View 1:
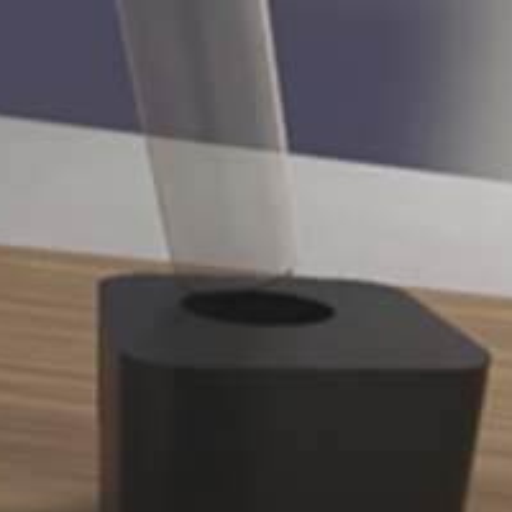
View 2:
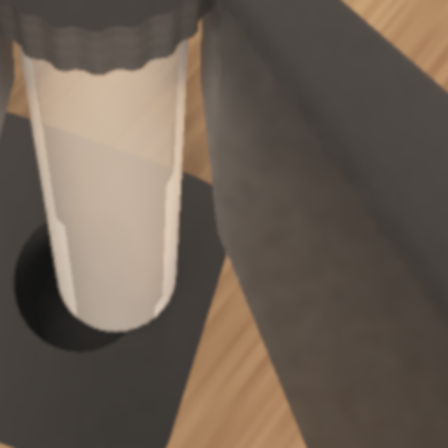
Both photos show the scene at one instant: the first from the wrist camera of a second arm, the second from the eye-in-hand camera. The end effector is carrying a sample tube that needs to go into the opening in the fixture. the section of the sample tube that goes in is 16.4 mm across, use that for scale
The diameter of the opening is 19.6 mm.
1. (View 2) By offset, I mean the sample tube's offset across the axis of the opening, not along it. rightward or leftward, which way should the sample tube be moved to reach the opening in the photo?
leftward

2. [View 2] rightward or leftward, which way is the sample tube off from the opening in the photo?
rightward

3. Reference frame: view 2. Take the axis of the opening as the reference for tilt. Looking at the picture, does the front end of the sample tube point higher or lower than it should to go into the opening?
lower
